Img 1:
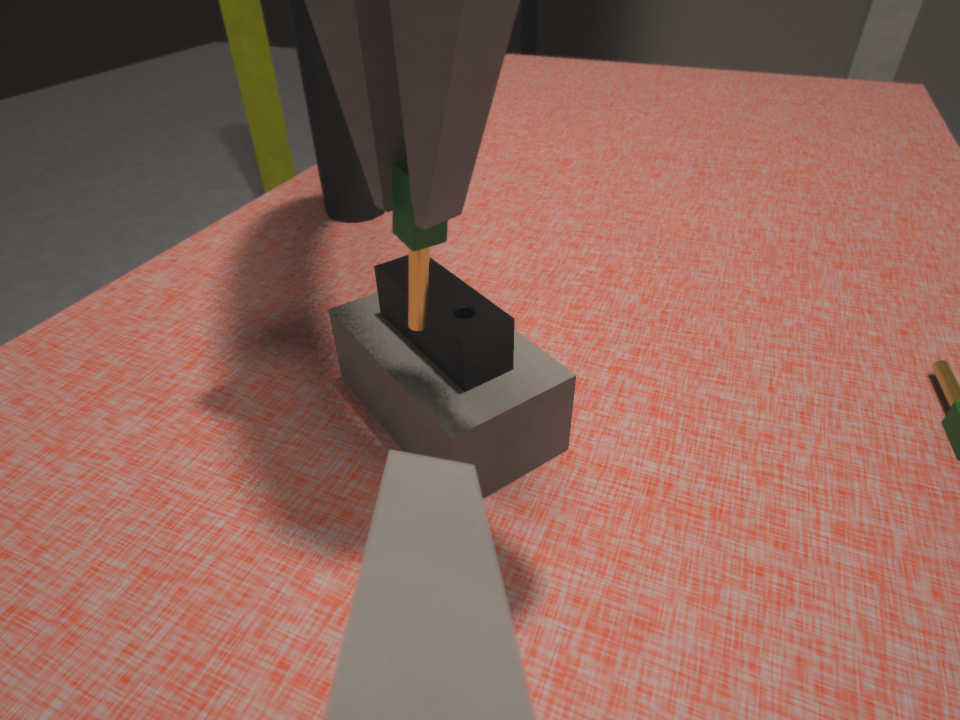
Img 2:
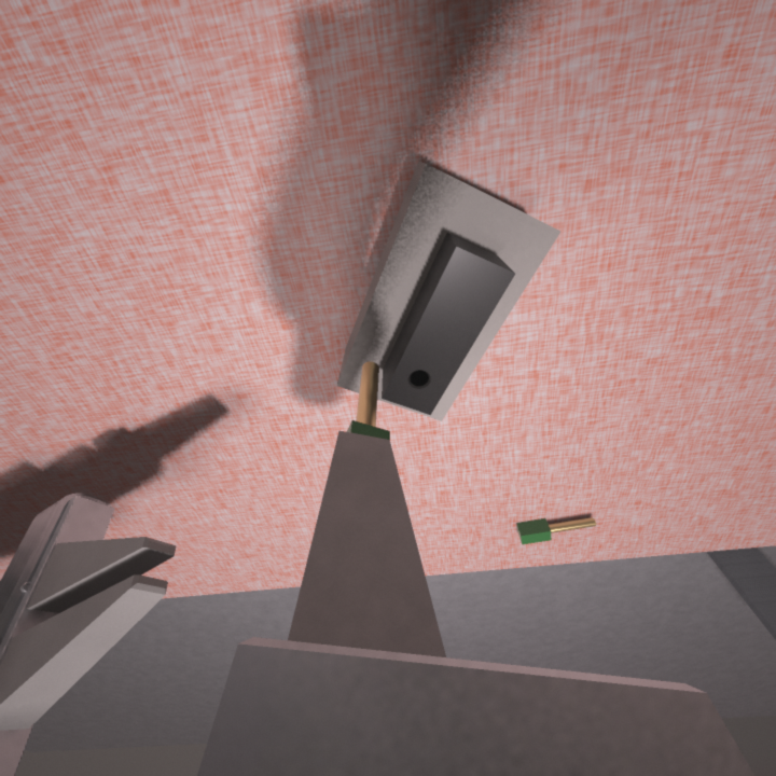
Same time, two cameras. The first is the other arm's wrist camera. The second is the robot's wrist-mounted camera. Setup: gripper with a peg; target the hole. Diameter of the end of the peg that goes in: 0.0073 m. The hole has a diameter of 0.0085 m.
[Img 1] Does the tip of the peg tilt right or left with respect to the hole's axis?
left
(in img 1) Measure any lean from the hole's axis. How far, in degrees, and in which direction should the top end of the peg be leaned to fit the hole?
5° to the left
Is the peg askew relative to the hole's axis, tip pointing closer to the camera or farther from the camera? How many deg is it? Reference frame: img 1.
farther, 5°
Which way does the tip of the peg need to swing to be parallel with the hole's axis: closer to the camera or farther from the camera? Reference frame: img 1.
closer
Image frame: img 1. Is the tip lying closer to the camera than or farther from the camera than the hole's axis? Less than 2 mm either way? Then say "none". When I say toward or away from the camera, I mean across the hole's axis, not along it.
closer
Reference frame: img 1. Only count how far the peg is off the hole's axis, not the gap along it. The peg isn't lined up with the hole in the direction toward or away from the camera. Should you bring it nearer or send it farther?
Farther
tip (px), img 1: (417,326)
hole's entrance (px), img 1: (464,311)
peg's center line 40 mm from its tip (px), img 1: (419,237)
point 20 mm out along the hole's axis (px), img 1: (462,268)
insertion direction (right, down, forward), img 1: [0.01, 0.79, 0.61]
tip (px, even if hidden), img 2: (370,367)
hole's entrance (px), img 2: (419,379)
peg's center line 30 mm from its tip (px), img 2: (366,417)
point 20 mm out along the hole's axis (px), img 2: (422,406)
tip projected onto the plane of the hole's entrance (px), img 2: (371,364)
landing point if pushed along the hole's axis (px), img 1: (417,331)
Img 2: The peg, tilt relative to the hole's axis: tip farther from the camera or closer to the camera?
closer
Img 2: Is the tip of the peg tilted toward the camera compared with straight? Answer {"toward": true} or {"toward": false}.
{"toward": true}
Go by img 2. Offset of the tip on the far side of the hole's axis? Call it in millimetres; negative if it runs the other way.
-8.3
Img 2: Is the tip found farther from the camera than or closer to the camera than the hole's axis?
closer
